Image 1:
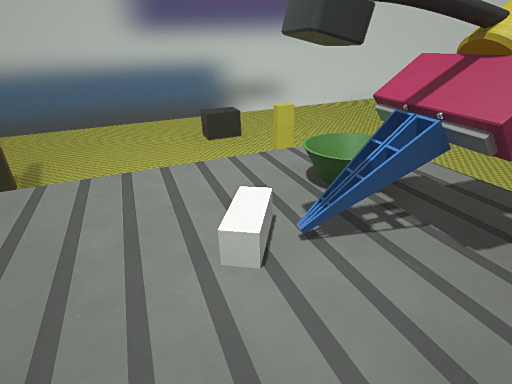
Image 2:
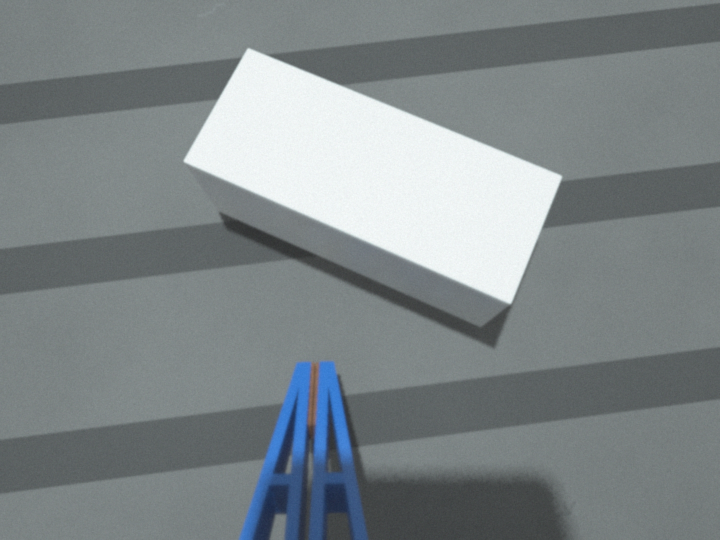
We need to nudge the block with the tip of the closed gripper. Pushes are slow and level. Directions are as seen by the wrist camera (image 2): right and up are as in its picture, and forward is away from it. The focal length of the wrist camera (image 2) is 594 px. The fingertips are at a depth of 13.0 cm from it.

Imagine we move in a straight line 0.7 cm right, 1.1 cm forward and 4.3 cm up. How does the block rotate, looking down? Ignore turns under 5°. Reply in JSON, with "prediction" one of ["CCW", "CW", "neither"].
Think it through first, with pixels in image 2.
The push goes from (316, 369) to (350, 179).
In image 2, it goes mostly up.
The center of mass is at (370, 195). Projected to the push's height, it's at (370, 204).
The push's line passes left of the center of mass.
Pushing up, left of the center of mass, turns it clockwise.
Answer: {"prediction": "CW"}
